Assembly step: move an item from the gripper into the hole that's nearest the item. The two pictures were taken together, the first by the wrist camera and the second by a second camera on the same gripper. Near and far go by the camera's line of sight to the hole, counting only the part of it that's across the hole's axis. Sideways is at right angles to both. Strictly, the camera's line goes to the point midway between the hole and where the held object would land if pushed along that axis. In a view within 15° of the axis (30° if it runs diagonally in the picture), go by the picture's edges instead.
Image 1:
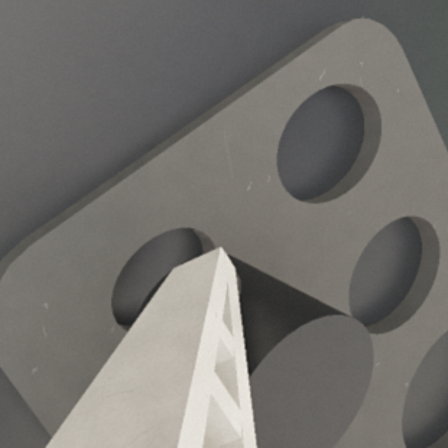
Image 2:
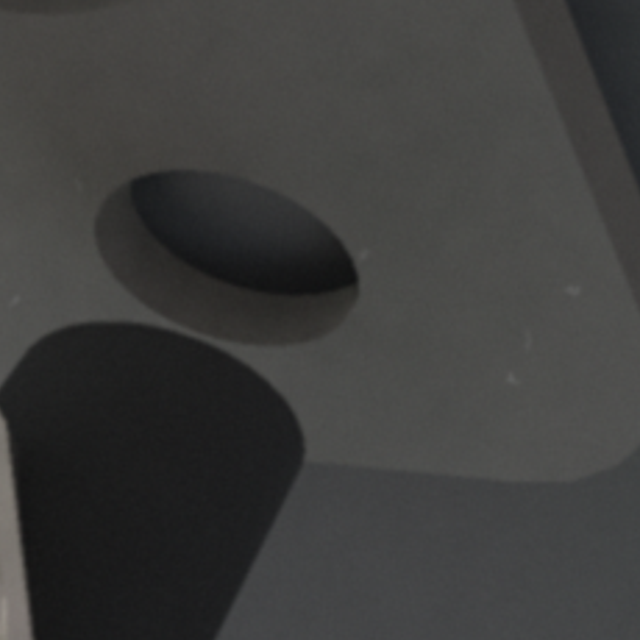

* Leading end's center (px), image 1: (193, 311)
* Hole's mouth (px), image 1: (166, 280)
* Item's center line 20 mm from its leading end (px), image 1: (244, 351)
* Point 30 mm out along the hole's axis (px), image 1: (237, 316)
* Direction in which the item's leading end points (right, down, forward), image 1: [-0.49, -0.03, 0.87]
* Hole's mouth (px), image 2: (219, 260)
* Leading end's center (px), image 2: (151, 417)
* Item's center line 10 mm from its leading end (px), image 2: (93, 511)
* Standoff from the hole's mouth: 18.8 mm
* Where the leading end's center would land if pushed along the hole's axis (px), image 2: (254, 263)
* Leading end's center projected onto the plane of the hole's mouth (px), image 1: (153, 289)

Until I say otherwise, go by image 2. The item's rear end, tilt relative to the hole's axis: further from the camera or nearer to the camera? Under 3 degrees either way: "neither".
Nearer

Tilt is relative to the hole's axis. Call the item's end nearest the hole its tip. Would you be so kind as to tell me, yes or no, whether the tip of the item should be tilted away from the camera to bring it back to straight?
No

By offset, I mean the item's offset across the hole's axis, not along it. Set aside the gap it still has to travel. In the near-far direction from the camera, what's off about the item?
It's too near the camera.

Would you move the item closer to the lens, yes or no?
No

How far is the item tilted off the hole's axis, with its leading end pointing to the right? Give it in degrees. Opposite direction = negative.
-1

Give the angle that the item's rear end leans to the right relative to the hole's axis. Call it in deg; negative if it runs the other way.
1

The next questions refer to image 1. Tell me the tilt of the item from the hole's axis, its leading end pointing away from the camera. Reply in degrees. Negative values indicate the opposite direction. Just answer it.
0

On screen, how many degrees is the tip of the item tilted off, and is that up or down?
4°, up
